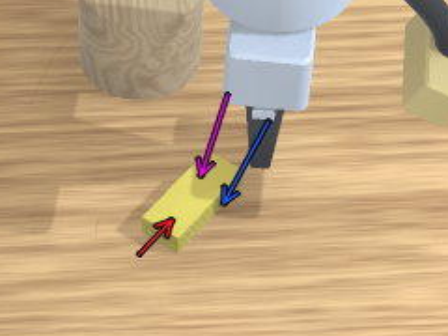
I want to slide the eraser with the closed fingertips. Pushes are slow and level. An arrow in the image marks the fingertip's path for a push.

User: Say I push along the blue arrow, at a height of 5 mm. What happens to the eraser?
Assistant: It slides, and turns clockwise by about 20° (seen from above).
